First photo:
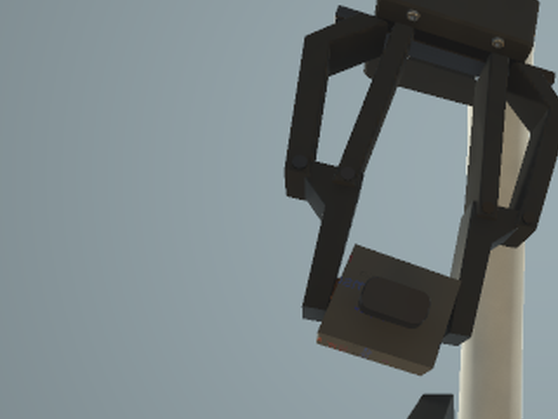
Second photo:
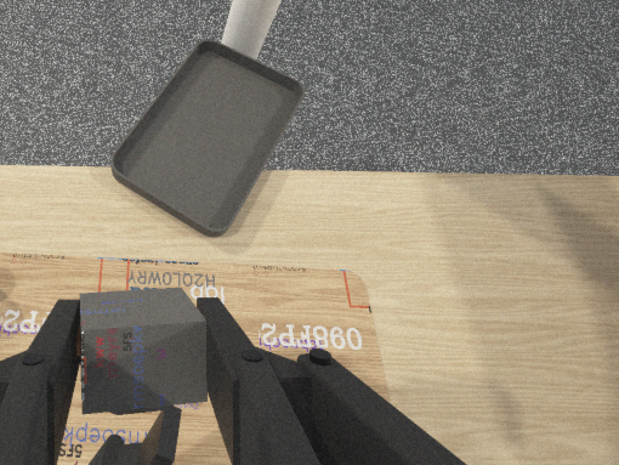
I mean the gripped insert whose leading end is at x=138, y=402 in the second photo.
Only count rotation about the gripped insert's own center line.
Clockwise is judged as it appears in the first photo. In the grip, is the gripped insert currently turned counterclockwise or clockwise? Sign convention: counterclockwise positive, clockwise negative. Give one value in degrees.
-8

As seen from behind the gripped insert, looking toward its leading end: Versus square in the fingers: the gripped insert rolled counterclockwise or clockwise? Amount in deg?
8 deg counterclockwise

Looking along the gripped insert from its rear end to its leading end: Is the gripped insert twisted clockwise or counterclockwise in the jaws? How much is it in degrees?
8 deg counterclockwise
